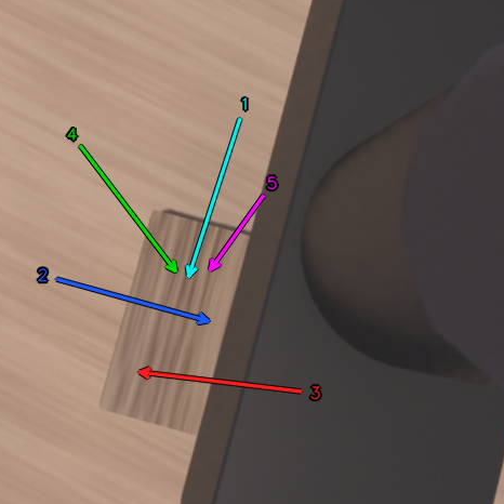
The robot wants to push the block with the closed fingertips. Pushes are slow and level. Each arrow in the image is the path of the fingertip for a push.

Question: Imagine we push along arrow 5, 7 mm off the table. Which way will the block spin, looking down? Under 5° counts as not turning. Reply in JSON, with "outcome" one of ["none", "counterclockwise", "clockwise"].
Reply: {"outcome": "none"}
